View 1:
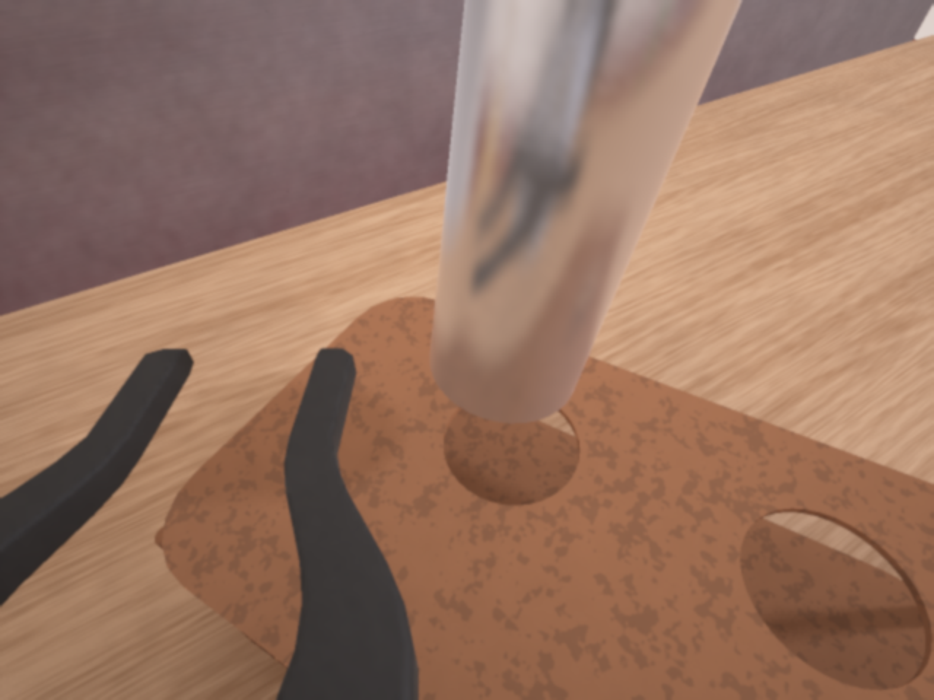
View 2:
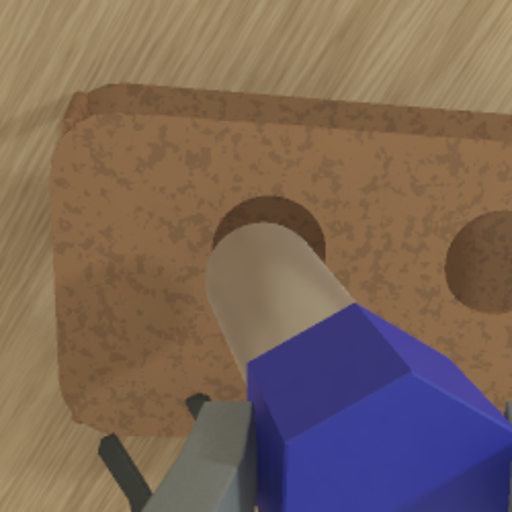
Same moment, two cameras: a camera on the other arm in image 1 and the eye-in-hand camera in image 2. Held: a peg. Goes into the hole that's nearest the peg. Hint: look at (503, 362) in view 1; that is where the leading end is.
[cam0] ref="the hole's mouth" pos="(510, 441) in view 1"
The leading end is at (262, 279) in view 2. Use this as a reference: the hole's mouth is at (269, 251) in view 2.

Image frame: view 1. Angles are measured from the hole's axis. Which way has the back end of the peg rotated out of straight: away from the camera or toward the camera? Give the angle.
Away from the camera, 2°
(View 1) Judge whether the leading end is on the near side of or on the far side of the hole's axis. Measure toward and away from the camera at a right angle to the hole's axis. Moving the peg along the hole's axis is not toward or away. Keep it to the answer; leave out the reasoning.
Far side
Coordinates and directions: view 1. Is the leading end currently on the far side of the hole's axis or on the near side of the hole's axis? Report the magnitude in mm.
Far side, 2.2 mm
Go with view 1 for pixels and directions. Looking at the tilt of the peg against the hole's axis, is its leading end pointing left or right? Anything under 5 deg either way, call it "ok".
Left
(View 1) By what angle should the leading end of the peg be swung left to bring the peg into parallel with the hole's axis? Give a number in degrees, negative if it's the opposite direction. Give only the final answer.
-7
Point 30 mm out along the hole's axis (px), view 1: (519, 357)
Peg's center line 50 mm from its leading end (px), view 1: (567, 114)
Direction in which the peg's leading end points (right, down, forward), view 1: [-0.12, 0.70, 0.71]
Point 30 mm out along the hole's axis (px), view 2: (277, 289)
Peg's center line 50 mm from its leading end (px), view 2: (300, 340)
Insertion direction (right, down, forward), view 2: [-0.16, -0.50, 0.85]
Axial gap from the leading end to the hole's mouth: 25.7 mm
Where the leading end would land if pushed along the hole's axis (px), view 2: (256, 248)
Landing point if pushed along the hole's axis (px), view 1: (498, 432)
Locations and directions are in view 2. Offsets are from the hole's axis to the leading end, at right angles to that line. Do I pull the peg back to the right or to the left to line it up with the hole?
right
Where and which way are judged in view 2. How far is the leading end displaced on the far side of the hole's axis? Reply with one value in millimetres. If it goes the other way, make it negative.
-1.7
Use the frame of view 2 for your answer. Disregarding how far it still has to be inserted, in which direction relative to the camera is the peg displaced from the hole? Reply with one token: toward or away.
toward
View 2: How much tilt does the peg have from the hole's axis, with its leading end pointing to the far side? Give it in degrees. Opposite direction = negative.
3
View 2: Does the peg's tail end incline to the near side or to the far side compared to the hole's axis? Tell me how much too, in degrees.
Near side, 3 deg
